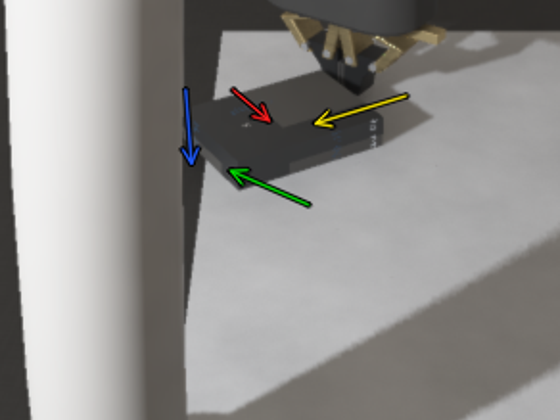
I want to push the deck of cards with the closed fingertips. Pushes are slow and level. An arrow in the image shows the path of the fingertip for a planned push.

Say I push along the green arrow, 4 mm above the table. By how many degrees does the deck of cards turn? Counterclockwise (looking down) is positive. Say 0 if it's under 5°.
-29
